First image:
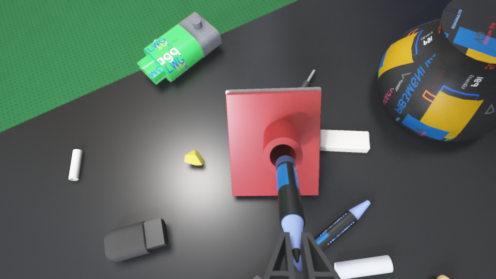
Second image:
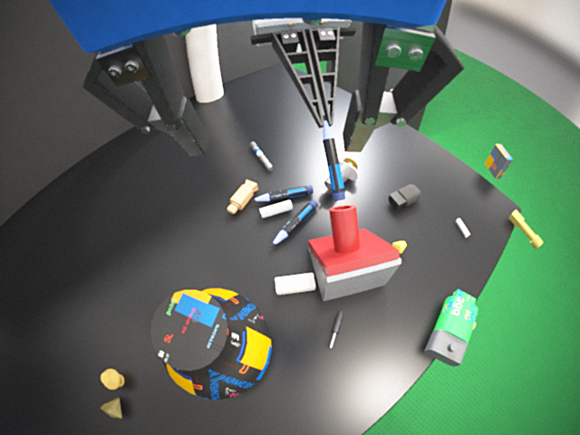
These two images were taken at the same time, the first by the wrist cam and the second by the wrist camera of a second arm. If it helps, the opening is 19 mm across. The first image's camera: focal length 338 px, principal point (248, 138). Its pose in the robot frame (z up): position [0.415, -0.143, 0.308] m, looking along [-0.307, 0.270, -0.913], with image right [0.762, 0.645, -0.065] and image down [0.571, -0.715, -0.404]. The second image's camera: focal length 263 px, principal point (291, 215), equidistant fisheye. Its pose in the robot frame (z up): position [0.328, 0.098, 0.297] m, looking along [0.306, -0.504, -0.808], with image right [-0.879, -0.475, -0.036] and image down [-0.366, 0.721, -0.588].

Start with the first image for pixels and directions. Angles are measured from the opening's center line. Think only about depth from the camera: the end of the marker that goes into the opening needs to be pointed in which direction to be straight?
Away from the camera
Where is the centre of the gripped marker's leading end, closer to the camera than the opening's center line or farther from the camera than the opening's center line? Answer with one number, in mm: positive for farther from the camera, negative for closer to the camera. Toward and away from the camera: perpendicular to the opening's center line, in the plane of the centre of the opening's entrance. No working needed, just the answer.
2.1
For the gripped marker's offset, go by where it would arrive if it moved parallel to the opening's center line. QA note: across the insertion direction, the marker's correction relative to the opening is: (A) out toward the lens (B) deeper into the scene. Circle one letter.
A
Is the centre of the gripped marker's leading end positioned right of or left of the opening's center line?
Right
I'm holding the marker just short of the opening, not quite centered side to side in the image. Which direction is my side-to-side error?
Rightward.
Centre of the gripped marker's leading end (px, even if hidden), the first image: (285, 163)
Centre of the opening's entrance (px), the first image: (282, 156)
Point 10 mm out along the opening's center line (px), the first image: (283, 161)
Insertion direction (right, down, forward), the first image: [0.05, -0.32, 0.95]
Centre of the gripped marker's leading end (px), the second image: (339, 200)
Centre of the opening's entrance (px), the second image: (342, 207)
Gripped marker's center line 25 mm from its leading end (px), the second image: (335, 176)
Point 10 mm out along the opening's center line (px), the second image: (341, 198)
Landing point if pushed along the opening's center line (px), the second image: (340, 207)
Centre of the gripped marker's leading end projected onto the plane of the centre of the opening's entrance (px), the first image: (284, 159)
